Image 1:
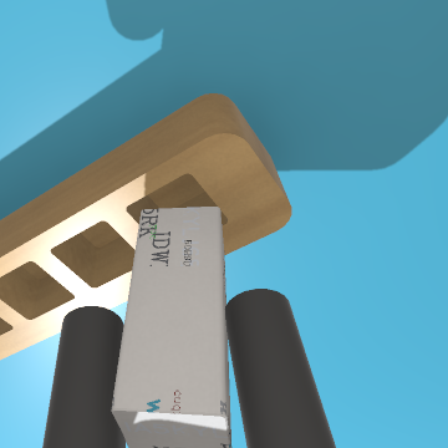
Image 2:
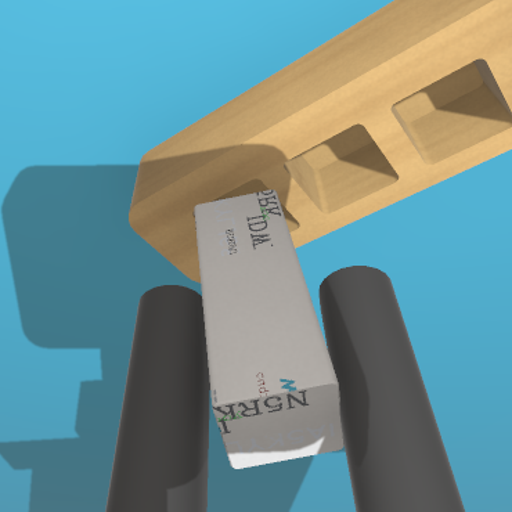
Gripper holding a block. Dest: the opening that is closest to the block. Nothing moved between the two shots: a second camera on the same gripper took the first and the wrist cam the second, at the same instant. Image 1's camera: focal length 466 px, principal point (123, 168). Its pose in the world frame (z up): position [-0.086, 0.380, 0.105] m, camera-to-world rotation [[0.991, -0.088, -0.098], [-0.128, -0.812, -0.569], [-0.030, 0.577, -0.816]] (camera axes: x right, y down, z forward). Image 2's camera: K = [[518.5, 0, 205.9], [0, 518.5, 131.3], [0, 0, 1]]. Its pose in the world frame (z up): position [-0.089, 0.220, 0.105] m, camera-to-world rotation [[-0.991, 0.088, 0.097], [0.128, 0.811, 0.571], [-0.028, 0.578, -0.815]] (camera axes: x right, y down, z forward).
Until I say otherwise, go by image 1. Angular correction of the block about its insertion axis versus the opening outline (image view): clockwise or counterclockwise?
counterclockwise
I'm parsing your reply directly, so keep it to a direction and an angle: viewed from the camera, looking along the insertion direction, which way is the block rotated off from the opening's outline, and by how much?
clockwise 26°
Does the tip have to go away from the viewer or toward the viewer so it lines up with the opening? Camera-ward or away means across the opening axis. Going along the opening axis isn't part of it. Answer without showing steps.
Toward
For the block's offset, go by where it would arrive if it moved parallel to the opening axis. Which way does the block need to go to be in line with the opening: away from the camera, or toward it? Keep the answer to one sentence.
It needs to go toward the camera.
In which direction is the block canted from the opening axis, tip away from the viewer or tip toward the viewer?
Toward
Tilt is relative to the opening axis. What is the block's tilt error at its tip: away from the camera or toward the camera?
The tip is off by 4° toward the camera.
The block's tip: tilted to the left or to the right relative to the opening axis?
Right
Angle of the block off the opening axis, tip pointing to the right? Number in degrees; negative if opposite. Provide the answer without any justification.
+7
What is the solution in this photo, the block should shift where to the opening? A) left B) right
A
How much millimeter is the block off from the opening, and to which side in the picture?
1 mm to the right
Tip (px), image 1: (183, 234)
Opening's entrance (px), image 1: (177, 215)
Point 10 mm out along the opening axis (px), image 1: (180, 244)
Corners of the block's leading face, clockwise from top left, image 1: (140, 208), (220, 205), (225, 257), (152, 259)
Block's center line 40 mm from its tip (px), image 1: (175, 408)
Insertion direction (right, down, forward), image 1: [0.03, -0.58, 0.82]
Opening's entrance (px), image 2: (246, 219)
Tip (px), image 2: (241, 227)
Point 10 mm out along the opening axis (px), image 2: (247, 253)
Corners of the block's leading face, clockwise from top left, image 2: (193, 204), (276, 187), (285, 249), (208, 264)
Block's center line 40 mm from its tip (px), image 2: (276, 399)
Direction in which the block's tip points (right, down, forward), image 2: [-0.08, -0.50, 0.86]
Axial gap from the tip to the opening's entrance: 4 mm
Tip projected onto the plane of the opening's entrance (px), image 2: (240, 213)
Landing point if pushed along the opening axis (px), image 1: (182, 221)
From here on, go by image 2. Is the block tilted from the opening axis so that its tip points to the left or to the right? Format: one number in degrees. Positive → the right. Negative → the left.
-6
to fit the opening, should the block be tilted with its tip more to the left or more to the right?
right
